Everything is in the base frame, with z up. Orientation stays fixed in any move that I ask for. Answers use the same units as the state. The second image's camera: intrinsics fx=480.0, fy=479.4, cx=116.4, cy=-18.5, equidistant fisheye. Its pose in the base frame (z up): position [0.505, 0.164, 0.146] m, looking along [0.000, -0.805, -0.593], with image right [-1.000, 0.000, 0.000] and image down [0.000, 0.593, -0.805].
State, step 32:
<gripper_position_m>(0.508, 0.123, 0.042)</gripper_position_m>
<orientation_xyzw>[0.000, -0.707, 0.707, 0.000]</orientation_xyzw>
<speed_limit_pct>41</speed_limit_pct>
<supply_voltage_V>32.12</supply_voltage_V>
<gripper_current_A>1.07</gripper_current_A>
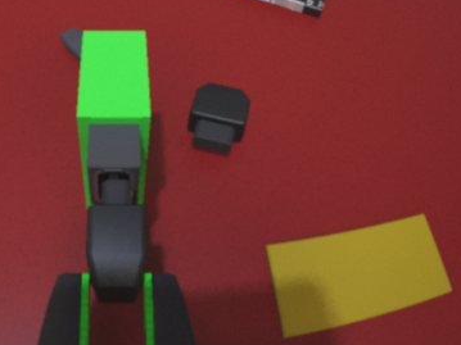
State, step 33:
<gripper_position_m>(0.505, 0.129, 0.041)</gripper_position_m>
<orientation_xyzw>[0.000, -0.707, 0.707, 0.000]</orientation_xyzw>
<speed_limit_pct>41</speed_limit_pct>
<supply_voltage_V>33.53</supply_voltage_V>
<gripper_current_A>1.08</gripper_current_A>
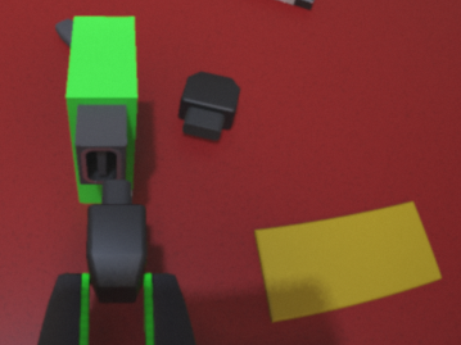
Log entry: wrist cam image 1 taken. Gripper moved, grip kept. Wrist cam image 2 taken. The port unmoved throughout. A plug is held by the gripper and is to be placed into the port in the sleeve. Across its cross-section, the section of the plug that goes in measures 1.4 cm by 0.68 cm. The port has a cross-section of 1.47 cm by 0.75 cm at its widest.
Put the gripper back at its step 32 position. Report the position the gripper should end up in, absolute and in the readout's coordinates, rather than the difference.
(0.508, 0.123, 0.042)
